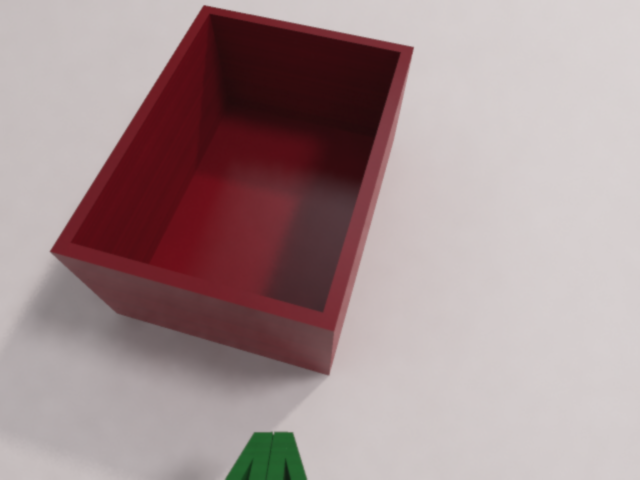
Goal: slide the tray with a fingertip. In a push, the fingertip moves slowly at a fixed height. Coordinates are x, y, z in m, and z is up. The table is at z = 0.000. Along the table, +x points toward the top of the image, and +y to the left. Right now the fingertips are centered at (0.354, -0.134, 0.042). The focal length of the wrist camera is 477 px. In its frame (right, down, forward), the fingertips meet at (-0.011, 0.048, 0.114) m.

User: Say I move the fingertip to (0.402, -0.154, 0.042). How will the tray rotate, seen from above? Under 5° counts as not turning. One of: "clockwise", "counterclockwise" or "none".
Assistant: counterclockwise
